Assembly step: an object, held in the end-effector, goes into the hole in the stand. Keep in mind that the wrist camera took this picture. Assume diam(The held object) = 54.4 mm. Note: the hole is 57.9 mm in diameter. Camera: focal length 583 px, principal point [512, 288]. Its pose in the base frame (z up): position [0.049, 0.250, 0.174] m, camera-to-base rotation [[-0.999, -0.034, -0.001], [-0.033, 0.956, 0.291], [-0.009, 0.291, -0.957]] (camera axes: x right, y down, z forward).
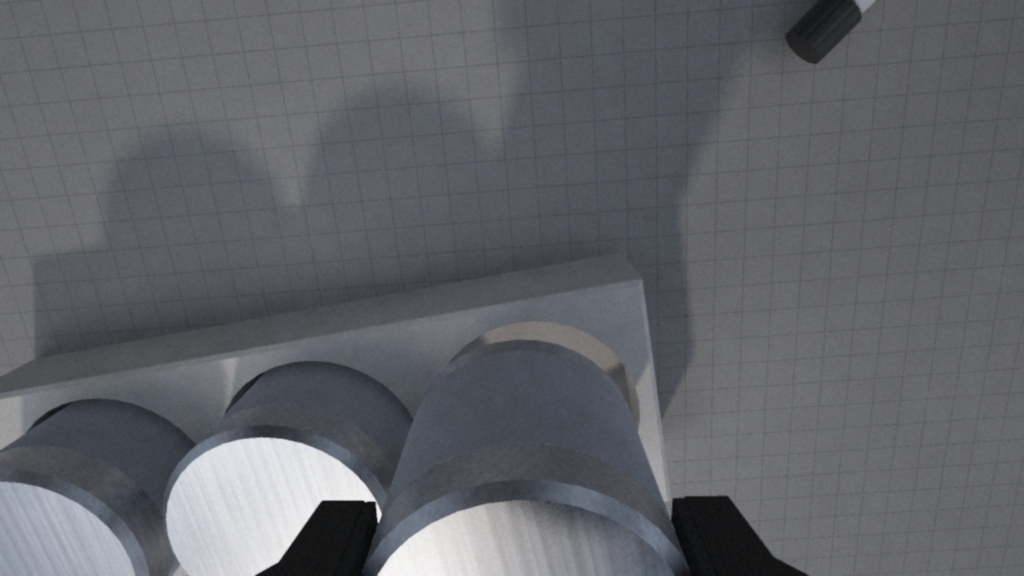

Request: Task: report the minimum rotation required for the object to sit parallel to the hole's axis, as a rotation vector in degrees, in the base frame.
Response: [0, 0, 0]
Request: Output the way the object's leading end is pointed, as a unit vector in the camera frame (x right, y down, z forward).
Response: [0.01, -0.29, 0.96]
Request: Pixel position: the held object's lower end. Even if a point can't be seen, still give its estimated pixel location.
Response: [522, 437]
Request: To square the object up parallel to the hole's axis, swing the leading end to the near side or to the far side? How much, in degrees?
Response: 0.0°
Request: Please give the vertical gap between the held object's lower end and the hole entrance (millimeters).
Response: 15.3
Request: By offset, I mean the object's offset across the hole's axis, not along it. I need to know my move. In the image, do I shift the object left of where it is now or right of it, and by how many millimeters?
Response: Right of it, 3.4 mm
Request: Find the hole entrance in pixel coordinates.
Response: [535, 419]
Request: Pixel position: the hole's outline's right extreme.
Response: [639, 416]
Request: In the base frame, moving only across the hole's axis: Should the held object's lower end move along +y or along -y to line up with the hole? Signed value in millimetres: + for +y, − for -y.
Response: 3.5
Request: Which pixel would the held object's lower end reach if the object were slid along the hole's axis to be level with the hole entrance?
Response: [522, 407]
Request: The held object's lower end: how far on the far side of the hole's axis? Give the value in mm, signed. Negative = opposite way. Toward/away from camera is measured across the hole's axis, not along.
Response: -3.7
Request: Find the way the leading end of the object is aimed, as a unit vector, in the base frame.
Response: [0.00, 0.00, -1.00]
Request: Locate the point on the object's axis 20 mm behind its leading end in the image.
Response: [523, 487]
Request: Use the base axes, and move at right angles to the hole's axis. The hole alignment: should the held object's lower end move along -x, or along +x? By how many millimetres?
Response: 3.7 mm -x
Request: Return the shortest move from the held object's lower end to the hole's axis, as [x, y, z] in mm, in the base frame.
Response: [-3.7, 3.5, 0.0]
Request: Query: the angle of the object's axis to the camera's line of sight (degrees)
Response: 31.4
